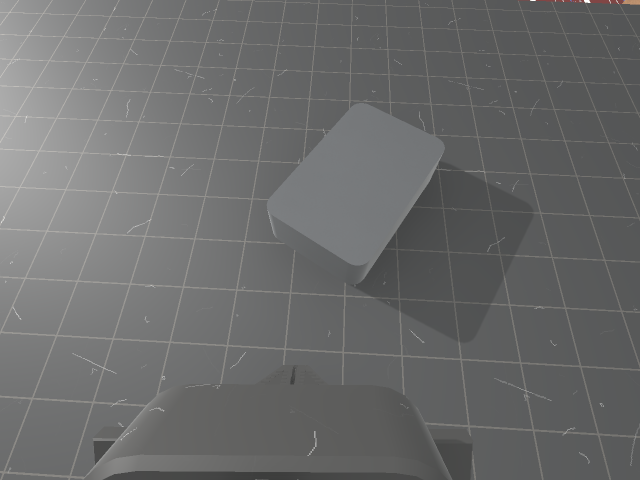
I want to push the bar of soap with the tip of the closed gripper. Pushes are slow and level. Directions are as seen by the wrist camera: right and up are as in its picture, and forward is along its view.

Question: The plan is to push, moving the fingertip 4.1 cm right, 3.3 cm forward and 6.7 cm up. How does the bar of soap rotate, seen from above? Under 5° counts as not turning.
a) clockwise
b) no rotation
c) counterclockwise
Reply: c
